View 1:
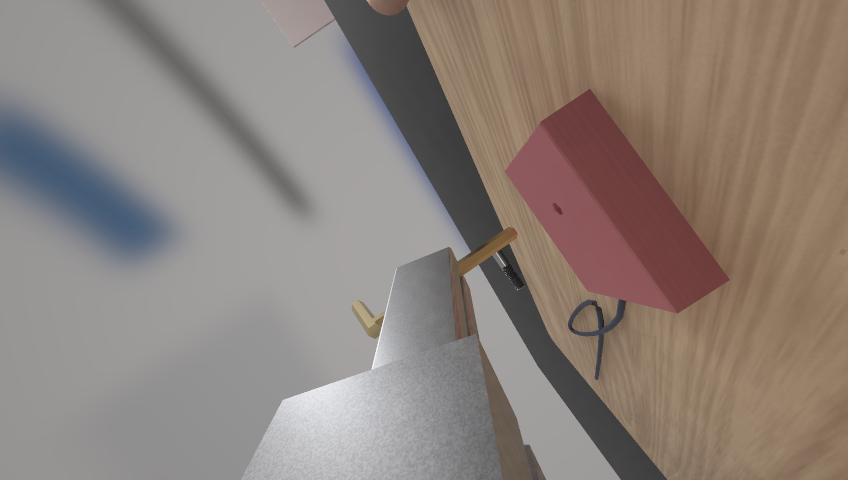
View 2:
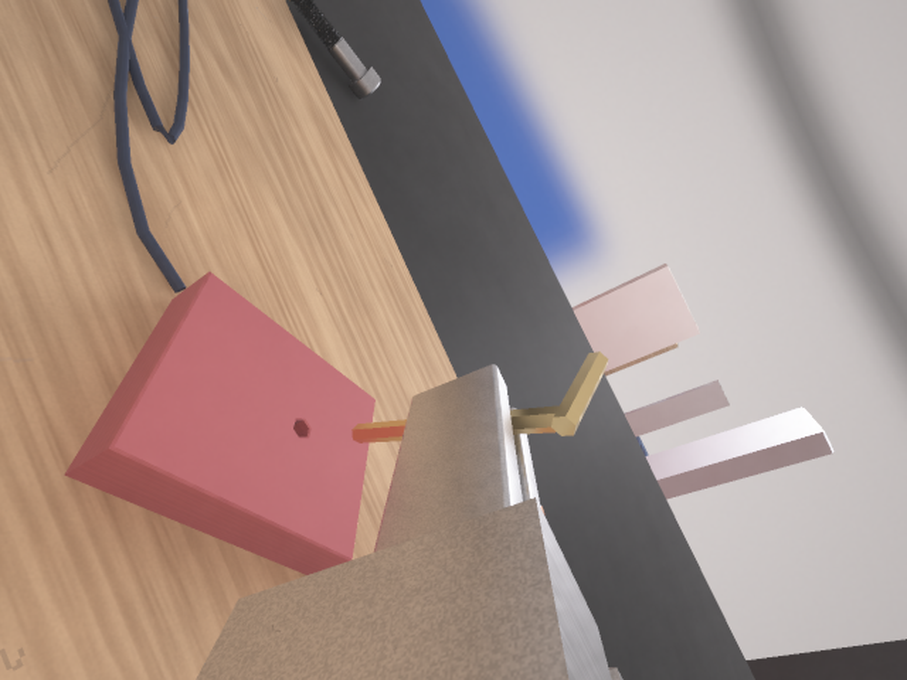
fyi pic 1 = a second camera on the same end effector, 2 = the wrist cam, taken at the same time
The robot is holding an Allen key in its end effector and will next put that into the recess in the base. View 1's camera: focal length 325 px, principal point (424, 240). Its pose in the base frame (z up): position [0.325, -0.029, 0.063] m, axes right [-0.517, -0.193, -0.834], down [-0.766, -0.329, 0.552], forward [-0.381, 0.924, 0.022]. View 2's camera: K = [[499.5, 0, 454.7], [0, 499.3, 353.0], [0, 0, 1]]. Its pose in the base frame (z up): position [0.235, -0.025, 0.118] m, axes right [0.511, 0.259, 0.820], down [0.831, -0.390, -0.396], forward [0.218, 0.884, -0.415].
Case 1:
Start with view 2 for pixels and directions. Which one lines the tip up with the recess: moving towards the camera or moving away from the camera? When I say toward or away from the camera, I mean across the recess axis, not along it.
Away
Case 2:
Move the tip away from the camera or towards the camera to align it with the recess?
Away
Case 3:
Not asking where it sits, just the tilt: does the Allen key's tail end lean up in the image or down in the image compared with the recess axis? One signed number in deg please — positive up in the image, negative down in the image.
-12
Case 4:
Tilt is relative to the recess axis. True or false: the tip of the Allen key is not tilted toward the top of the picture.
False
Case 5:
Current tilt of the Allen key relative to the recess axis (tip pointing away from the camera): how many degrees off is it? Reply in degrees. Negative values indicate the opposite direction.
14
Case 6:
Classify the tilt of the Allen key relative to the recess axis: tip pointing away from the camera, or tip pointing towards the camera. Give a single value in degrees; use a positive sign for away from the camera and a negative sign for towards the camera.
14
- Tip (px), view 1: (513, 231)
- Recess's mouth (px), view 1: (557, 209)
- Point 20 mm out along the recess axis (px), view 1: (512, 238)
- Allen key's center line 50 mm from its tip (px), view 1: (394, 313)
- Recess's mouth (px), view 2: (302, 428)
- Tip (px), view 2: (357, 433)
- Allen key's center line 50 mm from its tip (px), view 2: (530, 420)
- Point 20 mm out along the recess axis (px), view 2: (355, 402)
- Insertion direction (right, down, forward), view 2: [-0.82, 0.40, 0.41]
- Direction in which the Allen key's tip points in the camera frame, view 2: [-0.78, 0.15, 0.61]
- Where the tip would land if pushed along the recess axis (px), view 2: (302, 458)
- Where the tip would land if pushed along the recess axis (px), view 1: (561, 200)
